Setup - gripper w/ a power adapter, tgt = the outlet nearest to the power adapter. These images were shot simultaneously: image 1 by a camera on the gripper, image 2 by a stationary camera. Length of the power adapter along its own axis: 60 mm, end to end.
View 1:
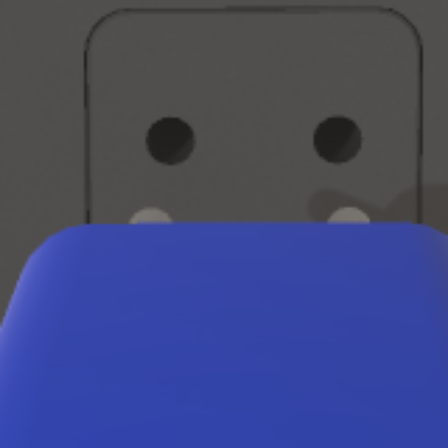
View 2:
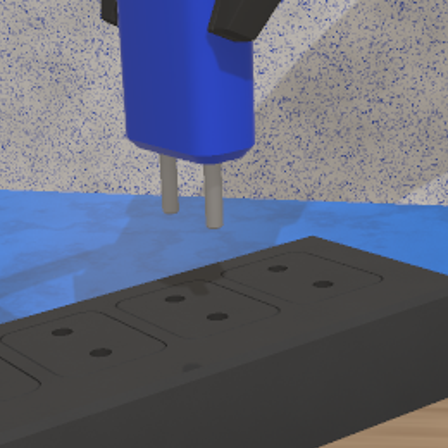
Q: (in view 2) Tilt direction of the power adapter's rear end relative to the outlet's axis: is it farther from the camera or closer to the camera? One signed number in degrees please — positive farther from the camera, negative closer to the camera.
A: -0.5
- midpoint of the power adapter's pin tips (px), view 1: [250, 227]
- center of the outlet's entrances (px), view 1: [254, 140]
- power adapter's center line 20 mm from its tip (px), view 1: [248, 327]
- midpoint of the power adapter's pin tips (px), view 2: [192, 219]
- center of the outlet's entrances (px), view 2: [195, 307]
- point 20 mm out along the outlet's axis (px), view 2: [191, 234]
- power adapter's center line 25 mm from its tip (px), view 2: [187, 121]
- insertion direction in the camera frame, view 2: [0.10, 0.91, 0.40]
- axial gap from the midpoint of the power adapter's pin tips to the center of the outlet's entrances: 0.024 m
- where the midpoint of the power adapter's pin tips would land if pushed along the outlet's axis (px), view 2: [197, 308]
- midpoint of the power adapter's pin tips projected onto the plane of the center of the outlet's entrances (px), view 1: [249, 140]
